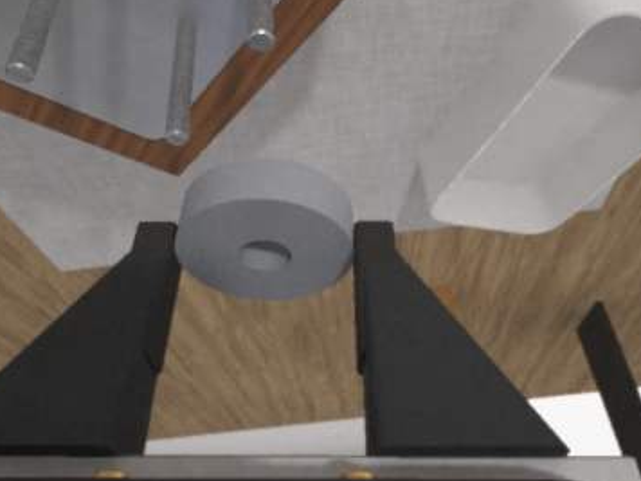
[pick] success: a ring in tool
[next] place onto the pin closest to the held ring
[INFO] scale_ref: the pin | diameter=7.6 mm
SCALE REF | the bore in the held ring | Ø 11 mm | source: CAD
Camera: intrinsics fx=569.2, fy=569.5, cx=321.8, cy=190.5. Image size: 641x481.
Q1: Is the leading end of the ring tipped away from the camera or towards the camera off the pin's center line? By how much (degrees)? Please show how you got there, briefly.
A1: If it were straight, the ring would be seen about 56° from end-on
It's seen about 52° from end-on
Its back end leans 56 - 52 = 4° towards the camera, so its leading end points away from the camera
Answer: Away, 4°
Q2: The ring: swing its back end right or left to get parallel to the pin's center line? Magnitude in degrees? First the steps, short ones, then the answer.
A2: Leading end at (268, 214)
10 mm back along its center line: (265, 253)
If it were straight, that would be at (269, 254)
The difference has a component of 4.4 px left
At about 4.86 px/mm, that's 4.4 / 4.86 = 0.9 mm
Its back end leans asin(0.9 / 10) = 5° that way, so its leading end points right
Answer: Right, 5°
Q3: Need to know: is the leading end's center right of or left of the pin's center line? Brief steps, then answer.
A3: Leading end at (268, 214), pin at (260, 42)
Gap along the axis ≈ 57.9 mm
Pushed straight on, it lands at (263, 42)
Its miss has a component of 2.7 px right
Scale that way ≈ 3.62 px/mm
Offset = 2.7 / 3.62 = 0.7 mm
Answer: Right
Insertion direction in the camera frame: [-0.08, -0.80, 0.59]
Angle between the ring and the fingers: 0°
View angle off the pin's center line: 39°
